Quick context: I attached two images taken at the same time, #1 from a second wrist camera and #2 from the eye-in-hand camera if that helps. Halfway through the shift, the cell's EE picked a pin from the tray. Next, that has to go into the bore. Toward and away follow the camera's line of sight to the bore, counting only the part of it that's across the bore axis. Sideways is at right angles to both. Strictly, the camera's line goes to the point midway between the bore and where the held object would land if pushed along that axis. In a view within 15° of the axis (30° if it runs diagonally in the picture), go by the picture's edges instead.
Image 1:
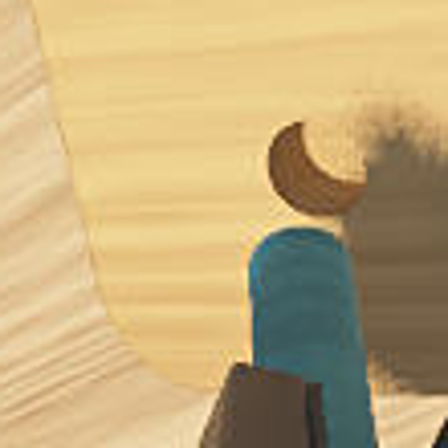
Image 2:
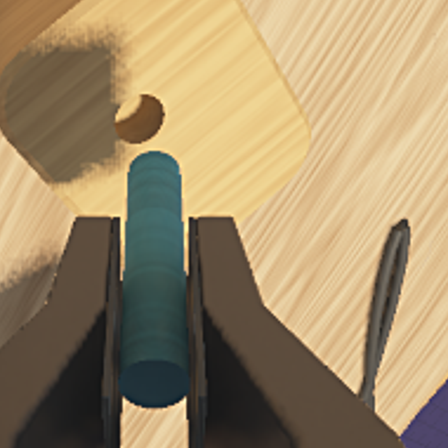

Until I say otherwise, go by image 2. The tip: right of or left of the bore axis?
Left

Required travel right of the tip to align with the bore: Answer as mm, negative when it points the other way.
4.3

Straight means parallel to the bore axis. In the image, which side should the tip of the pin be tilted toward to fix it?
Left

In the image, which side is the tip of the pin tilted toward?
Right
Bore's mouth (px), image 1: (315,169)
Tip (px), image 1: (300,269)
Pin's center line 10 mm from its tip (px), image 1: (307,345)
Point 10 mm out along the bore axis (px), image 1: (273,213)
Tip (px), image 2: (154,173)
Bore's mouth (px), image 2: (139,119)
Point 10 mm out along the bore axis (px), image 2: (165,145)
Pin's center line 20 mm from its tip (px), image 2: (154,253)
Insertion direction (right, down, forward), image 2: [-0.42, -0.44, 0.79]
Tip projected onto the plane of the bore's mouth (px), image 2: (112,127)
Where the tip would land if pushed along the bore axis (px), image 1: (367,190)

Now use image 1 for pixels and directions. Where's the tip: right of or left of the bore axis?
Right

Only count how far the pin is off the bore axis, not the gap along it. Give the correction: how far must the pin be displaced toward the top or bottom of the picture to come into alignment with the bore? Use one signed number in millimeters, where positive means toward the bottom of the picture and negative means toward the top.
-1.2 mm

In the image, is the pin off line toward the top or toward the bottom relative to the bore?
Toward the bottom
